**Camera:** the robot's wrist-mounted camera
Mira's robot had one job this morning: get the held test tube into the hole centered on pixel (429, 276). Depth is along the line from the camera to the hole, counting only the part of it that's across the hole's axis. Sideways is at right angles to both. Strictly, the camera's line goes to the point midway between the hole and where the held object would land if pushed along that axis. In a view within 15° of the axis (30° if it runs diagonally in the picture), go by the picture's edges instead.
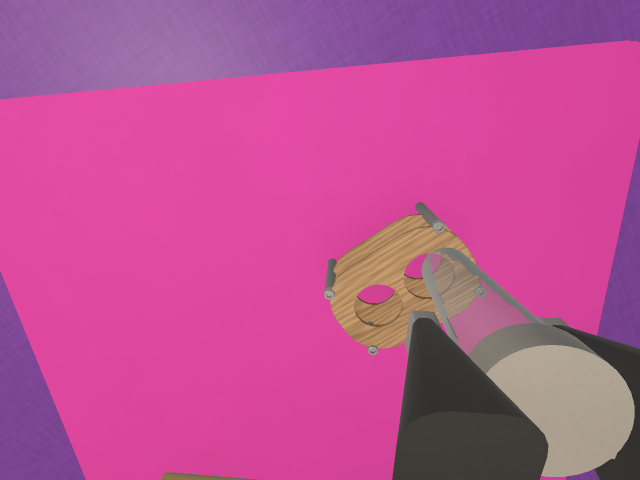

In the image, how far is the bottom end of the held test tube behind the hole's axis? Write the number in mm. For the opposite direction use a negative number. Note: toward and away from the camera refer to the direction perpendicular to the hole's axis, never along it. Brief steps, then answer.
Leading end at (445, 269), hole at (429, 276)
Gap along the axis ≈ 14.7 mm
Pushed straight in, it lands at (436, 256)
Its miss has a component of 14.7 px toward the viewer
Scale that way ≈ 2.06 px/mm
Offset = 14.7 / 2.06 = 7.1 mm
So: -7.1
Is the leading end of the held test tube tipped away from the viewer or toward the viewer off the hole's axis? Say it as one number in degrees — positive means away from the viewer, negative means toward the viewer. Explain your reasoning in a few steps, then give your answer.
If it were straight, the held test tube would be seen about 28° from end-on
It's seen about 18° from end-on
Its back end leans 28 - 18 = 10° toward the viewer, so its leading end points away from the viewer
So: +10
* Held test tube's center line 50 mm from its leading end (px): (482, 320)
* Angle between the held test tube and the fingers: 11°
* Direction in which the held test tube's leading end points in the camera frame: [0.17, -0.17, 0.97]
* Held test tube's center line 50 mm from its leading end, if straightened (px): (500, 348)
